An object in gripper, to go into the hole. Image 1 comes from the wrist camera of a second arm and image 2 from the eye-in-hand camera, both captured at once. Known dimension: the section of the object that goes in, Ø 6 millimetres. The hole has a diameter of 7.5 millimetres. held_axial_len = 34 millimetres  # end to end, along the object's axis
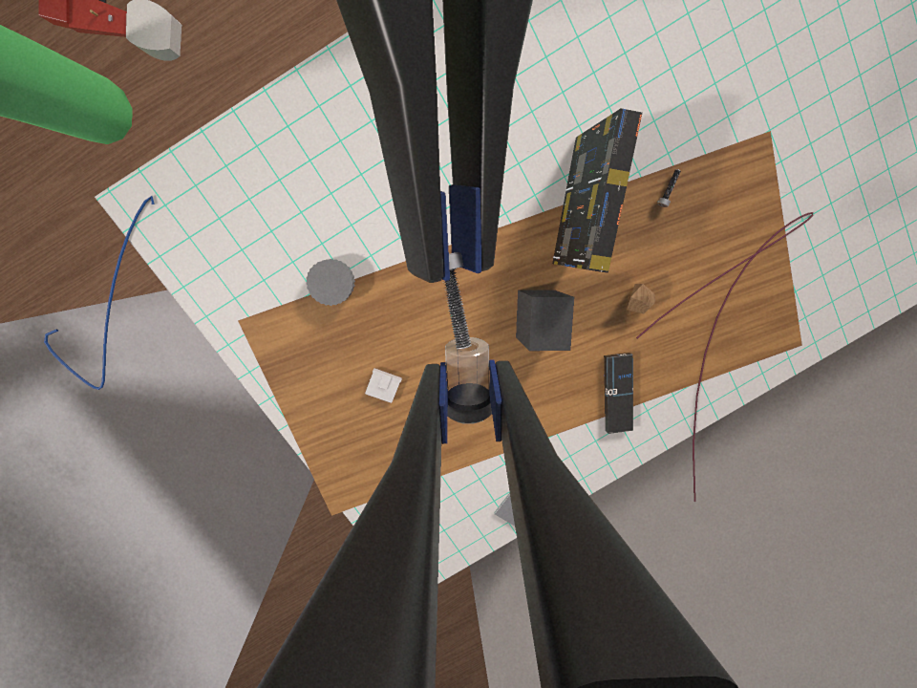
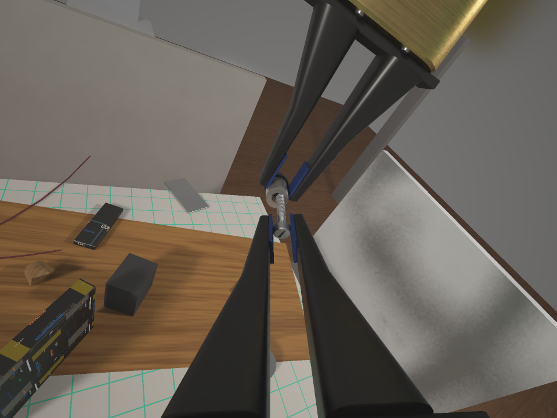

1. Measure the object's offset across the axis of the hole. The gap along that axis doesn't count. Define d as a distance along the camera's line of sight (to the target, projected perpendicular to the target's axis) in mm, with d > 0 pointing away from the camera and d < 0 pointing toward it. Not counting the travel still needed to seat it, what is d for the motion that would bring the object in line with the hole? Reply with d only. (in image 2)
1.8
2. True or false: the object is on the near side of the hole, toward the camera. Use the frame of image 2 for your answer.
True
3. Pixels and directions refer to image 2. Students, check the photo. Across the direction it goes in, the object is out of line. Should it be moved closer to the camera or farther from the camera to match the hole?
Farther
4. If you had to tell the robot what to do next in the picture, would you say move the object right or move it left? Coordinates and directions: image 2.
I'd say move it left.
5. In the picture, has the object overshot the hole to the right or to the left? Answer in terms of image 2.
It has overshot to the right.
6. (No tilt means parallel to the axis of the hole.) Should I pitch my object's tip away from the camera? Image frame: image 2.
Yes.
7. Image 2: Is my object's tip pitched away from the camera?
No.
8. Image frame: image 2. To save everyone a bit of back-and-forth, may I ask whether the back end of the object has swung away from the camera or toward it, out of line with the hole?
Away
